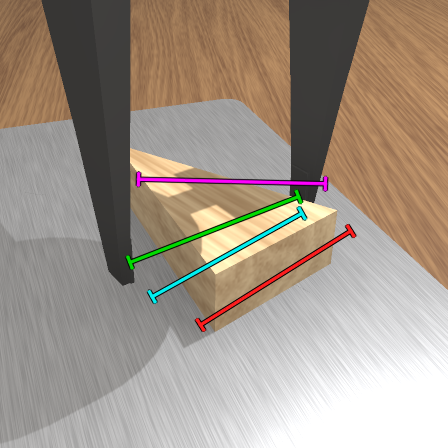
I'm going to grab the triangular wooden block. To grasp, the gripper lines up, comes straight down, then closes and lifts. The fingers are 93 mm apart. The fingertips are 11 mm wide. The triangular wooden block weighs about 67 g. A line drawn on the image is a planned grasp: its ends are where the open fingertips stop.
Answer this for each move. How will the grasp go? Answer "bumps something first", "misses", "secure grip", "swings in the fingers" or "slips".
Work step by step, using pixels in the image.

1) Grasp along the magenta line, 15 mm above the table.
Open fingertips: (138, 179) and (325, 183)
Way in: a finger hits the triangular wooden block at (132, 161).
Answer: bumps something first
